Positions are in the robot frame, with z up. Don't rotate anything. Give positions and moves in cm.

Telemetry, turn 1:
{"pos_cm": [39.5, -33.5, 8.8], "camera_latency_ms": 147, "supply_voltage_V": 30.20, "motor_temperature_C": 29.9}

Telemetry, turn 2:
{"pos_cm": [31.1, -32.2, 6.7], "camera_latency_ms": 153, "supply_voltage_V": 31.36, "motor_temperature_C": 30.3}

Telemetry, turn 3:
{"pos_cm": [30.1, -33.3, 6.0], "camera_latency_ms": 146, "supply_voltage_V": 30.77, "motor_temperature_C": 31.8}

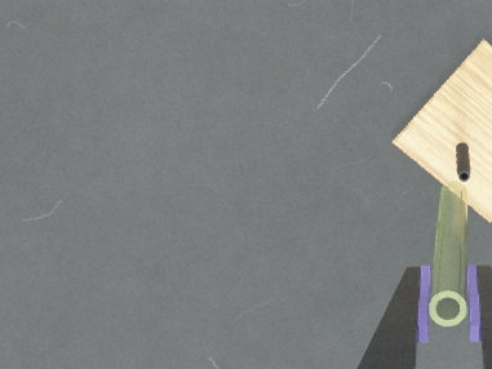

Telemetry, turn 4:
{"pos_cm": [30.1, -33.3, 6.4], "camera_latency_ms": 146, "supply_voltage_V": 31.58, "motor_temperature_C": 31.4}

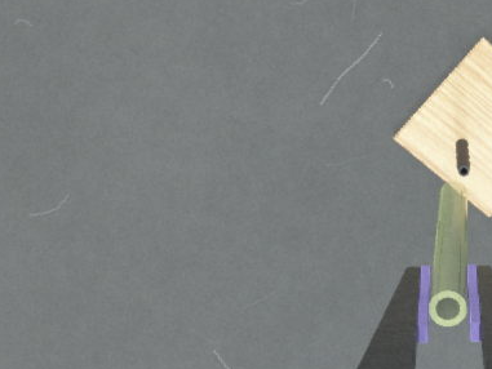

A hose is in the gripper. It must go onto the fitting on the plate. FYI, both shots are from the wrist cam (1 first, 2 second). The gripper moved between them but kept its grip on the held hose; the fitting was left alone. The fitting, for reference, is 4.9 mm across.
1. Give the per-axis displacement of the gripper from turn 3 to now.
[0.0, 0.0, 0.4]
